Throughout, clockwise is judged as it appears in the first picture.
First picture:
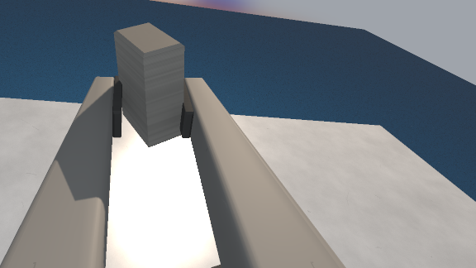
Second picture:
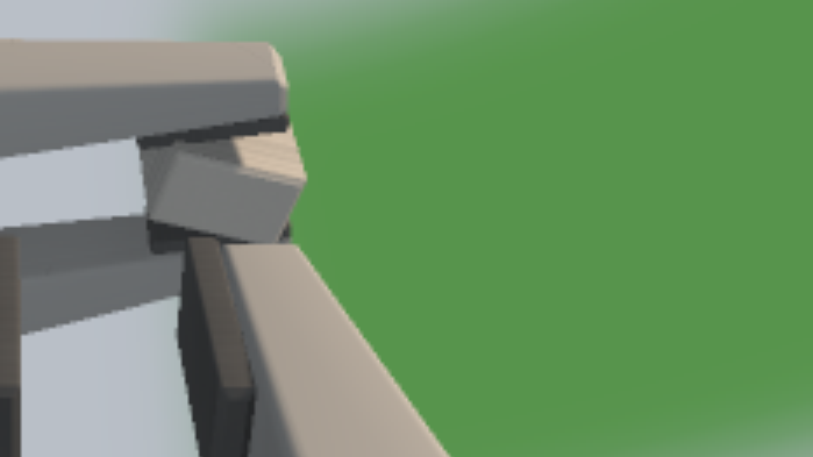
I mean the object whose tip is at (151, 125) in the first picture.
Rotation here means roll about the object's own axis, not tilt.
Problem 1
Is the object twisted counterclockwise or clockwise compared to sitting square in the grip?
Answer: counterclockwise
